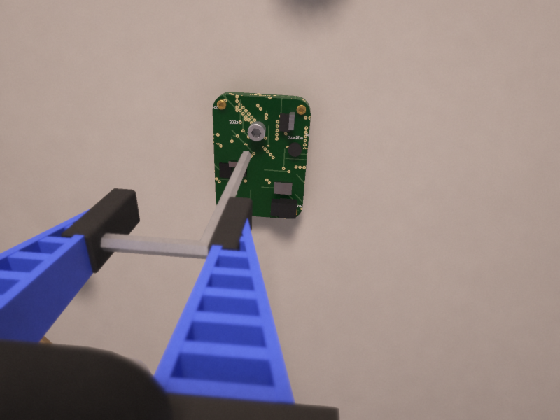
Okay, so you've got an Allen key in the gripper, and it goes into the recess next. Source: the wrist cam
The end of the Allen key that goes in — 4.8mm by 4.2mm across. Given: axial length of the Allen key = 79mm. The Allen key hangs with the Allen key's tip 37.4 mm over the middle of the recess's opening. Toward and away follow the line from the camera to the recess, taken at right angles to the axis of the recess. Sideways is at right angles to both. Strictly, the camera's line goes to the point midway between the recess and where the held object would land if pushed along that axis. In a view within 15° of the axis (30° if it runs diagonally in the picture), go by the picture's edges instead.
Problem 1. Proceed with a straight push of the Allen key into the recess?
Yes. It's lined up and straight, so guide it straight in.
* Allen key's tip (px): (246, 155)
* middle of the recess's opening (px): (256, 133)
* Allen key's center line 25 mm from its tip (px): (237, 176)
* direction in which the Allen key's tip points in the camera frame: [0.06, -0.46, 0.88]
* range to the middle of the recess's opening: 20.1 cm
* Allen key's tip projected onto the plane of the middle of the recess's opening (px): (256, 133)
